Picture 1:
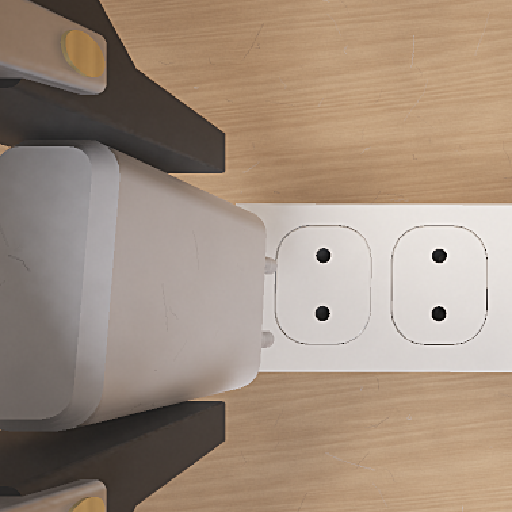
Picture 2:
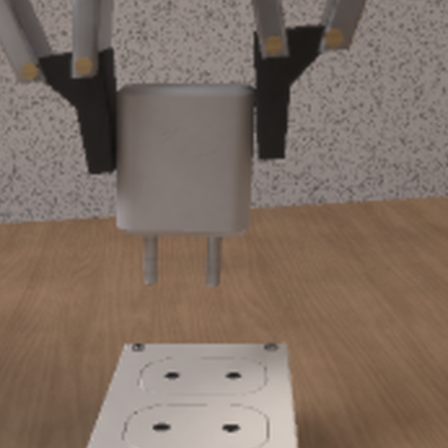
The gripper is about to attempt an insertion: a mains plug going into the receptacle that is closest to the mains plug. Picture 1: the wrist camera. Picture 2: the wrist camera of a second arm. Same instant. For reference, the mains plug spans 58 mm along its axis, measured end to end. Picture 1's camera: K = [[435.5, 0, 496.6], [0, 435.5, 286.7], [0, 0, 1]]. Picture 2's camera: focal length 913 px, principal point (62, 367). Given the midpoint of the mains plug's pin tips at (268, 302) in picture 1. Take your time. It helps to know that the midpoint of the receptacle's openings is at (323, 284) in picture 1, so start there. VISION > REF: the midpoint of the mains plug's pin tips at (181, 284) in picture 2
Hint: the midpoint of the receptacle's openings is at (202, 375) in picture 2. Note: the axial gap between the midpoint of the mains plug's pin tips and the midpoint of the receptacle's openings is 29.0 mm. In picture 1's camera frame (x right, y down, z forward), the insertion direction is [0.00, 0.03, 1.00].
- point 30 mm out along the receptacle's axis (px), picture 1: (276, 279)
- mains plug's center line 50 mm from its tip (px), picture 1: (90, 284)
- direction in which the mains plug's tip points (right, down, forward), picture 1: [0.00, 0.09, 1.00]
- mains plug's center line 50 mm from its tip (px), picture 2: (185, 114)
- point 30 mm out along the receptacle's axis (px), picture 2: (200, 282)
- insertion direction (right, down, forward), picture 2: [0.08, 0.93, 0.36]
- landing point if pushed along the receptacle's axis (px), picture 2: (184, 372)
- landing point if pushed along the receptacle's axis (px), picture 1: (315, 302)
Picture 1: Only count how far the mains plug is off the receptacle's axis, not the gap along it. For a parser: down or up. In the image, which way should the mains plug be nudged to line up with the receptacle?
up
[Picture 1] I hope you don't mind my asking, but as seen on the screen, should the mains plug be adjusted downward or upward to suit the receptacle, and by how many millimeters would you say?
Upward, 6.0 mm
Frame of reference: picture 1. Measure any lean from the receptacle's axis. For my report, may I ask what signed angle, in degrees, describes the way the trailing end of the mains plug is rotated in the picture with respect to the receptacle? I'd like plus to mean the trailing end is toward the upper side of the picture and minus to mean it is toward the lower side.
+3°
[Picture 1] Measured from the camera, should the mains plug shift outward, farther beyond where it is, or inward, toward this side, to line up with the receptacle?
Inward
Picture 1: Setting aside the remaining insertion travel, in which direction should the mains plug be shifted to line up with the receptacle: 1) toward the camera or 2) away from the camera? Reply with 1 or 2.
1
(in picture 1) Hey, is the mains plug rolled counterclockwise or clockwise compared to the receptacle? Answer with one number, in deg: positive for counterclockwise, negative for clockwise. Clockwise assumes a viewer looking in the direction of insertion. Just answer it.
0
